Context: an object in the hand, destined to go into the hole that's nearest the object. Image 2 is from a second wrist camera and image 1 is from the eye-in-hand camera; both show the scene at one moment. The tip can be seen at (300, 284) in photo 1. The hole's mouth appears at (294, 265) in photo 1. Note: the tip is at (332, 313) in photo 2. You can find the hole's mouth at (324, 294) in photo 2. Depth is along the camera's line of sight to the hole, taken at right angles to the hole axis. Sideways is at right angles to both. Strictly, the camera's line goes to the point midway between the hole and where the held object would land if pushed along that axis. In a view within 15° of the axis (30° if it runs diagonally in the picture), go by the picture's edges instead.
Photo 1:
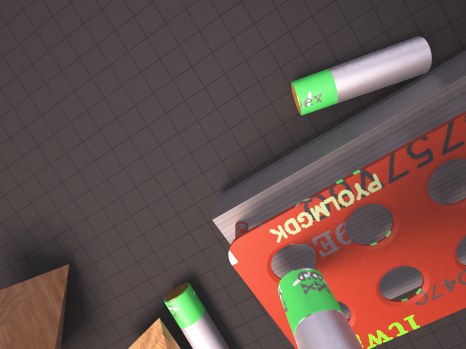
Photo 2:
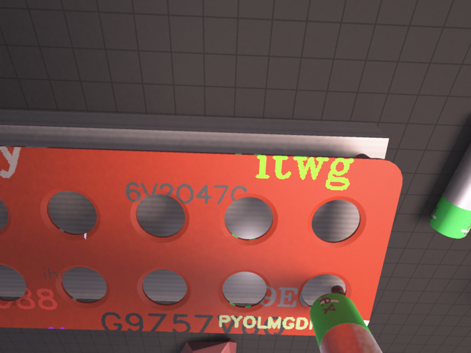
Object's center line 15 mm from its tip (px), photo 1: (320, 329)
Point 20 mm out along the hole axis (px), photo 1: (308, 312)
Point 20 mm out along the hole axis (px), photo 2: (345, 345)
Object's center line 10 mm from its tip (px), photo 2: (342, 335)
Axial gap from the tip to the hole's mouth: 8.8 mm
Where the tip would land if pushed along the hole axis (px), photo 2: (324, 293)
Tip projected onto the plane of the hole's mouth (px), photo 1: (294, 265)
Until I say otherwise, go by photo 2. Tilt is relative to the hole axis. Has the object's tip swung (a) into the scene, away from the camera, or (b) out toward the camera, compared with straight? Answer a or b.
a
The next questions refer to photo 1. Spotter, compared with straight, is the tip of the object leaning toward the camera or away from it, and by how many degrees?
Toward the camera, 9.7°
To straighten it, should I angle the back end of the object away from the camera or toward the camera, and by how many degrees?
Toward the camera, 9.7 degrees
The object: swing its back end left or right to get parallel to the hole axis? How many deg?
Left, 6.2 degrees
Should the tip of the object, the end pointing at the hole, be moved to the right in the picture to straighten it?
Yes
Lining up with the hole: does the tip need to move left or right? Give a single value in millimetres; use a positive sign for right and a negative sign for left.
0.0
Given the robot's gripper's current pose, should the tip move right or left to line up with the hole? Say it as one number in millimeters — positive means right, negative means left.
0.0
